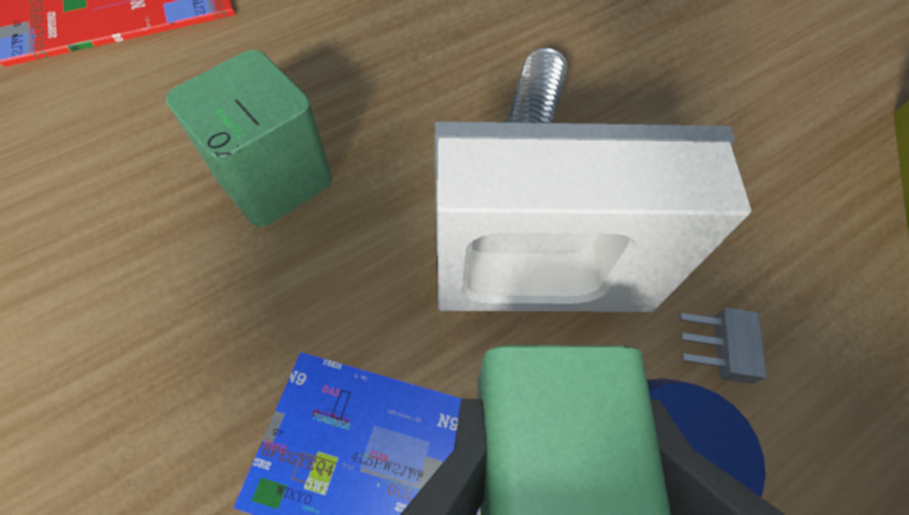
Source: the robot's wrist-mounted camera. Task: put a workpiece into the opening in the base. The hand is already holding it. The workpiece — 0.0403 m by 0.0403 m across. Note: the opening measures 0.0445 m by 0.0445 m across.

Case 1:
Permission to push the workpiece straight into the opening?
Yes. It's lined up and straight, so slide it straight in.

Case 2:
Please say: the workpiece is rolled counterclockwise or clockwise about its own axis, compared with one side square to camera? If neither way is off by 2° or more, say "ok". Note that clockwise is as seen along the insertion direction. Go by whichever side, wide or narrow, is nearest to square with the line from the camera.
clockwise

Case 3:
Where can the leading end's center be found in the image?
(552, 367)

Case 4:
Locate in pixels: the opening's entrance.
(542, 272)

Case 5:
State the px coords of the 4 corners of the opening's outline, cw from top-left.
(474, 236), (638, 237), (594, 301), (466, 300)

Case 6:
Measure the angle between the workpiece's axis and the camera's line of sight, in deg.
74°

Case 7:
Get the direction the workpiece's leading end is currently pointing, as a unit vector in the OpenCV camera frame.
[0.00, -0.88, 0.47]

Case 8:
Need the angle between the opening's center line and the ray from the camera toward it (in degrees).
65°

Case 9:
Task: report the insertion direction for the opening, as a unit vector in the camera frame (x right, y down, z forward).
[0.00, -0.89, 0.46]

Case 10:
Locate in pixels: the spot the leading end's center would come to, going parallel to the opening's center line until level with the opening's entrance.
(543, 272)

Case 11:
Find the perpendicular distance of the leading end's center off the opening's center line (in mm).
0.4 mm
